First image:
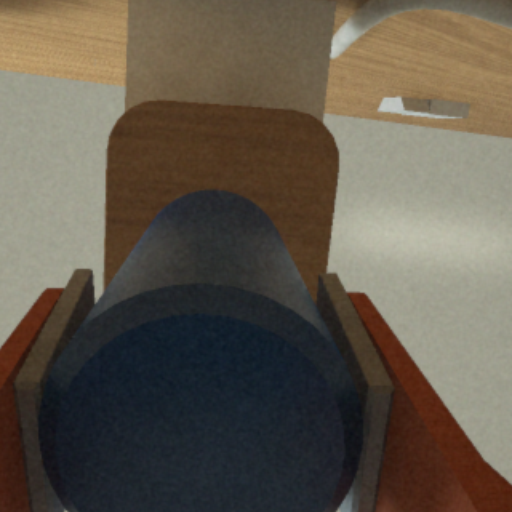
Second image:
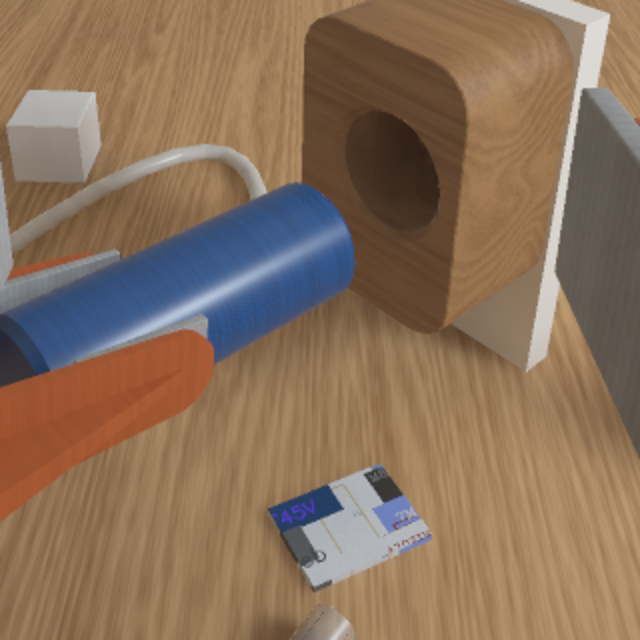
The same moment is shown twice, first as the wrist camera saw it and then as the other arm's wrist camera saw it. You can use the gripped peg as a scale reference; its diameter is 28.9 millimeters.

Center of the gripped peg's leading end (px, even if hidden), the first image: (212, 260)
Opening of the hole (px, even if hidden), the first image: (199, 286)
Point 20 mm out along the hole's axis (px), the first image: (196, 308)
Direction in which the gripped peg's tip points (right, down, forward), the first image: [0.01, -0.30, 0.95]
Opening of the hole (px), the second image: (385, 174)
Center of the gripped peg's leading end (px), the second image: (317, 236)
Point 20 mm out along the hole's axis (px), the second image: (325, 205)
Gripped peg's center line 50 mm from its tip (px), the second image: (143, 325)
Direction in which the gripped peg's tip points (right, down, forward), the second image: [0.73, -0.32, 0.60]
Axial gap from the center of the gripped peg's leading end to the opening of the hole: 20 mm
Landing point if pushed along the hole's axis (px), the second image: (375, 205)
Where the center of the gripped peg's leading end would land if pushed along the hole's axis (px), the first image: (212, 244)
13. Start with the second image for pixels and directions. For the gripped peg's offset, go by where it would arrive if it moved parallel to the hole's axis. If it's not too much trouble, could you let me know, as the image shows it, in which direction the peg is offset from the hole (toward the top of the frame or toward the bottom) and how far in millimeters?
Toward the bottom of the frame, 6 mm
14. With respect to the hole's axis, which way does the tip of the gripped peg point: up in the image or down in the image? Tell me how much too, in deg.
Down, 0.7°
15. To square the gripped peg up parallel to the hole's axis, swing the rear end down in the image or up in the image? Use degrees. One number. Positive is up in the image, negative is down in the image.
-0.7
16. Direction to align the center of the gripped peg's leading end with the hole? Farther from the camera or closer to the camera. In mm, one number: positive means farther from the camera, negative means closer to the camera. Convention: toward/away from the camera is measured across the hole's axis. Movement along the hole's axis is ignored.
-9
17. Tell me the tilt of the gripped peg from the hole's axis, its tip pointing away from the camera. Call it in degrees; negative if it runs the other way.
1.5
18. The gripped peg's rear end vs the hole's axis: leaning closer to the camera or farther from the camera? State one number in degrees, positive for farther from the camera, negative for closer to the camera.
-1.5
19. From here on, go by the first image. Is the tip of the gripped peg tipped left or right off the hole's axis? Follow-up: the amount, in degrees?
Right, 0.7°
